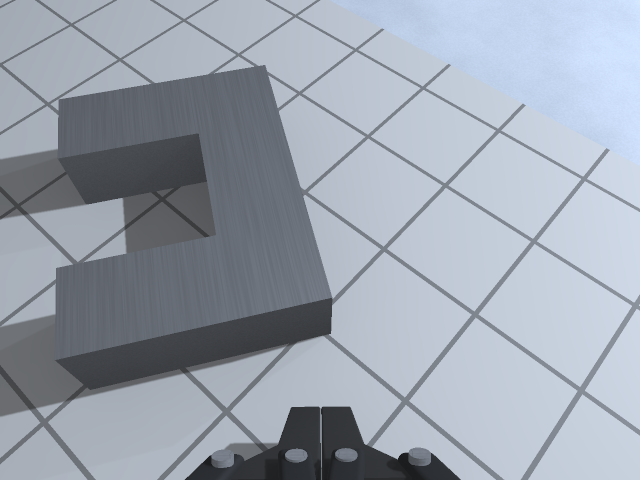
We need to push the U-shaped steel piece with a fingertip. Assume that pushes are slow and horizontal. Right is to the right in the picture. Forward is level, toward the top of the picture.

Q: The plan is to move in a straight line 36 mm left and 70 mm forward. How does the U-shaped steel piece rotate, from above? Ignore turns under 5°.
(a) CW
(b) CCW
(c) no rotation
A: c

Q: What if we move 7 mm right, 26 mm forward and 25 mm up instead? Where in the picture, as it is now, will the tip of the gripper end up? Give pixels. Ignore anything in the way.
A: [347, 309]

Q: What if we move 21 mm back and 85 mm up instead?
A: [319, 469]
